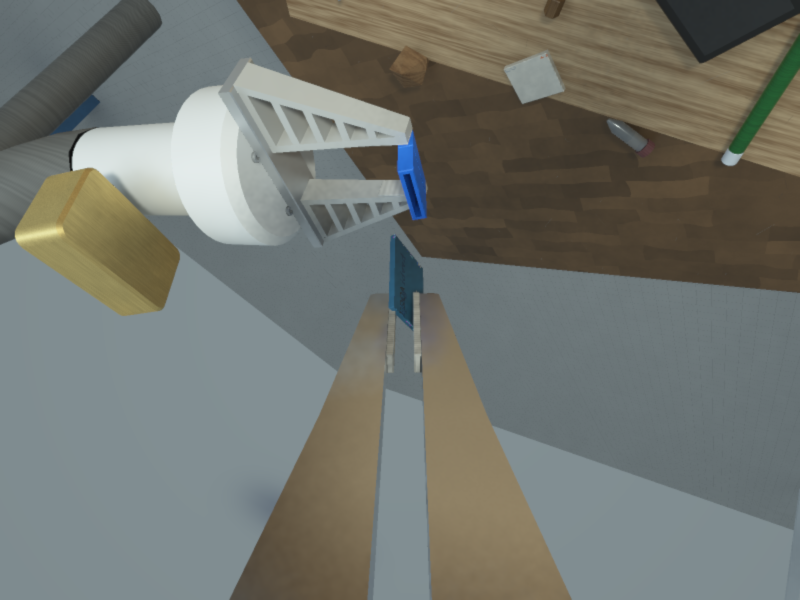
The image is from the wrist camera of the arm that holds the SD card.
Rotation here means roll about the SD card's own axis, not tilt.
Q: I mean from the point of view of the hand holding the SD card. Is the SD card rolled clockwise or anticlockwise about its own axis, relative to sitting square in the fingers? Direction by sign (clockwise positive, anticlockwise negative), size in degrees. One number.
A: -26
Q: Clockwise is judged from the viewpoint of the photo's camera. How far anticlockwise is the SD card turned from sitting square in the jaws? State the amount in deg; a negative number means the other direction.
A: 26
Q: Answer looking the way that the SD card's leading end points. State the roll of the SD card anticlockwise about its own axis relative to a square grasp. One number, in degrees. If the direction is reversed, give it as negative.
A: 26
